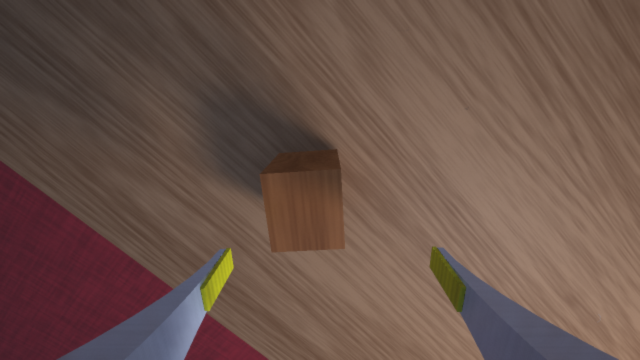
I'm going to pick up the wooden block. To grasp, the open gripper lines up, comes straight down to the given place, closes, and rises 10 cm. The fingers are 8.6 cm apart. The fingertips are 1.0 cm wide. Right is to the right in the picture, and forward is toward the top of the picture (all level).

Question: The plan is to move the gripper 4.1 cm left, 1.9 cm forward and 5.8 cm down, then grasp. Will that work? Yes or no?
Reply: No

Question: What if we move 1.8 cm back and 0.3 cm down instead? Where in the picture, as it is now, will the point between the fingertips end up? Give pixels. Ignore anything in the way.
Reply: (329, 287)

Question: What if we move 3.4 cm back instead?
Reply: (329, 318)

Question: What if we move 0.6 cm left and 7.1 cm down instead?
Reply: (320, 197)

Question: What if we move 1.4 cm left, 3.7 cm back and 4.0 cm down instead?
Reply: (305, 269)
